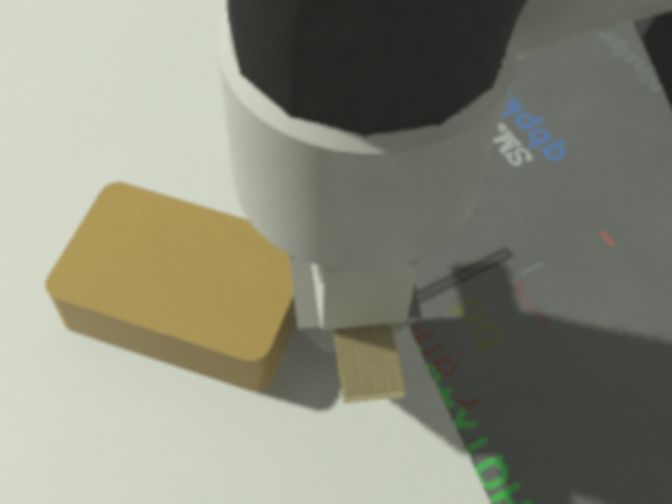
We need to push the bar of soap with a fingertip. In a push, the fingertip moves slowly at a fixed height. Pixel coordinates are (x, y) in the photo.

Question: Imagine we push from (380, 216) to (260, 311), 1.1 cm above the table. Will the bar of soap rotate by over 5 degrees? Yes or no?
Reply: Yes

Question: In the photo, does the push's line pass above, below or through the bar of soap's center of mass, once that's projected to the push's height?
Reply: Below it

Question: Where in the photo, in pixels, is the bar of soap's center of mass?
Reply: (184, 283)

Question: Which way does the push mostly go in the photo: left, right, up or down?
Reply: left
